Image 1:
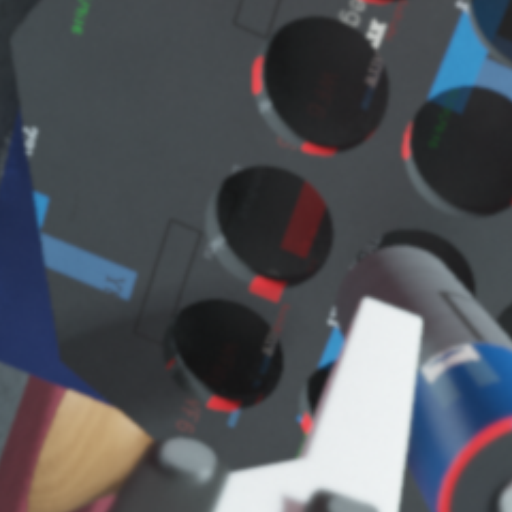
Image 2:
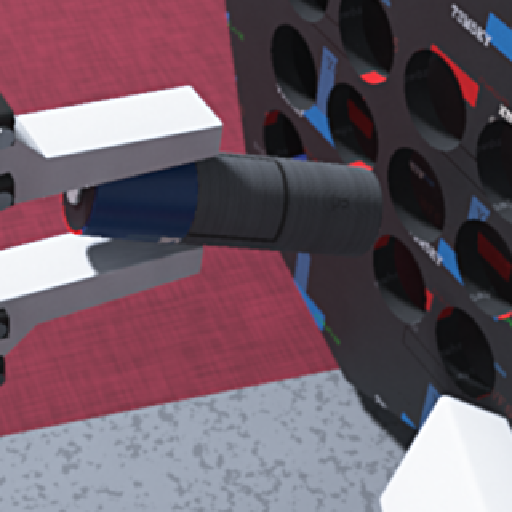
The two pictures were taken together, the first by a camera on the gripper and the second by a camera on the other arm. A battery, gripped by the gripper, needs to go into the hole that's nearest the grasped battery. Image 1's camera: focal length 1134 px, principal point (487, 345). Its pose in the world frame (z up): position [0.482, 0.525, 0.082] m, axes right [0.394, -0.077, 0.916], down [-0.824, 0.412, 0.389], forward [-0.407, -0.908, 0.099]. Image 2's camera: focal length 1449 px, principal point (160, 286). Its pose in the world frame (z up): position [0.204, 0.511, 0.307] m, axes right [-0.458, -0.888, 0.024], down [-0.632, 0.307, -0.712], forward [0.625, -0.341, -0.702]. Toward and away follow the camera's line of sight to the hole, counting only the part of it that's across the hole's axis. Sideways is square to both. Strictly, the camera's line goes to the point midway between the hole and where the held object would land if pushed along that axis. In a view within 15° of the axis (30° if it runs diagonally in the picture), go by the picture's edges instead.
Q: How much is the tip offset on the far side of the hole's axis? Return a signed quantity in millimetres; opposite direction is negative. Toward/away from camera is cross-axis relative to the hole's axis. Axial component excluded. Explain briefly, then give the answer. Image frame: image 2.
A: Image 2: tip at (359, 212), hole at (415, 194)
Image 1: tip at (396, 305), hole at (412, 289)
Let g be the gap along the axis, d the offset away from image 2's camera, and s the offset downward in image 2
s ≈ -0.5 mm
In image 2 it looks 13.5 mm out along the axis: 0.86 g + 0.51 d = 13.5
In image 1 it looks 3.5 mm out along the axis: 0.39 g - 0.65 d + 0.65 s = 3.5
Solving: g = 14.2 mm, d = 2.6 mm
Final answer: +2.6

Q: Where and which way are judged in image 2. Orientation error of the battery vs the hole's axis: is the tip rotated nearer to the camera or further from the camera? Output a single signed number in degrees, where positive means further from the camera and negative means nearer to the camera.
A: +6

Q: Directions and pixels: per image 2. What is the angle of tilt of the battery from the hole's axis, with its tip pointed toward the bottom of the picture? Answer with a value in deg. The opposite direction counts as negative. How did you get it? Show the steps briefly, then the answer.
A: Tip at (359, 212)
50 mm back along its center line: (163, 194)
If it were straight, that would be at (168, 277)
The difference has a component of 79.8 px toward the top of the picture
At about 4.56 px/mm, that's 79.8 / 4.56 = 17.5 mm
Its rear end leans asin(17.5 / 50) = 20° that way, so its tip points toward the bottom of the picture
Final answer: +20
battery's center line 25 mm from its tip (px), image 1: (432, 358)
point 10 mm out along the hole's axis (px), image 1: (404, 311)
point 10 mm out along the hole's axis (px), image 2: (379, 207)
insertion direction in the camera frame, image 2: [0.89, -0.31, 0.34]
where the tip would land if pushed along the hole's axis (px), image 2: (409, 194)
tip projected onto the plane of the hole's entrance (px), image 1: (408, 276)
